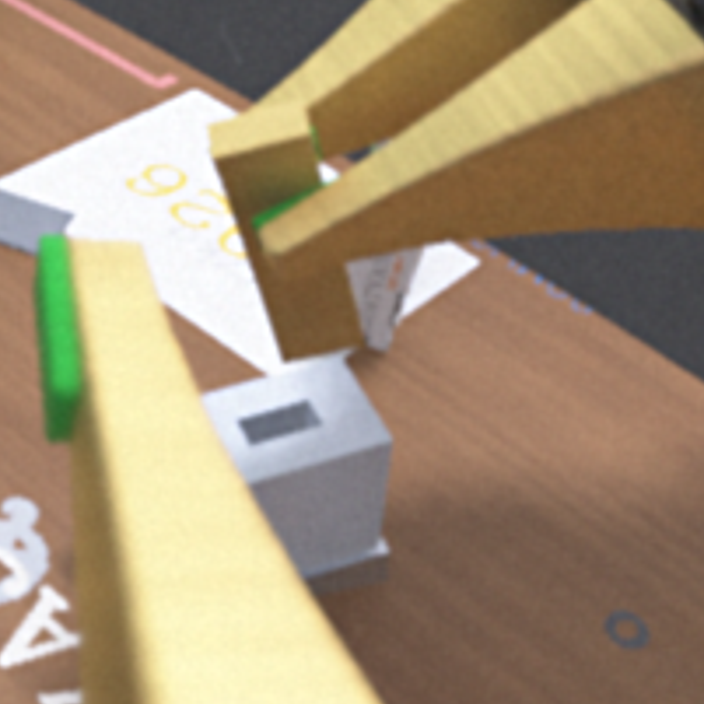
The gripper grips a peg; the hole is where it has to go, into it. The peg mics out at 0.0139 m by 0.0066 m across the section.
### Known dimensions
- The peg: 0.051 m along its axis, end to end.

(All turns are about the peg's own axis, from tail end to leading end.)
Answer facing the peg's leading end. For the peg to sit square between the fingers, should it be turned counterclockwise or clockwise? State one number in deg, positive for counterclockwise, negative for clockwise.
-16
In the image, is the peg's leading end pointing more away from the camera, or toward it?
Away
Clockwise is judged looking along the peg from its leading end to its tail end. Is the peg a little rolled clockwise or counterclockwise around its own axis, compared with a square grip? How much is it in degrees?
Counterclockwise, 16 degrees
